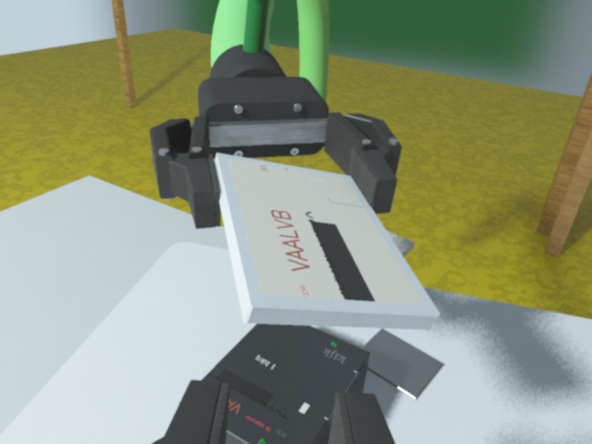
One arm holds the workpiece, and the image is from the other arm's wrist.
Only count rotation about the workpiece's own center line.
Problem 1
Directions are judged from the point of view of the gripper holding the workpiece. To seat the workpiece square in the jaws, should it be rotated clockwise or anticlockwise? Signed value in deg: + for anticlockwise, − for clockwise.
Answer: -14

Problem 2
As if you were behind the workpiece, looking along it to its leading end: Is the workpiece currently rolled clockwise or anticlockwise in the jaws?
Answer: anticlockwise

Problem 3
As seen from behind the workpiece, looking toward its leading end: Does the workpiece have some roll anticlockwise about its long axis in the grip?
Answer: yes

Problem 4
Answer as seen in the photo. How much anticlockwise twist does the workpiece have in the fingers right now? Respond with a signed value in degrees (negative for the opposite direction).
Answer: -14
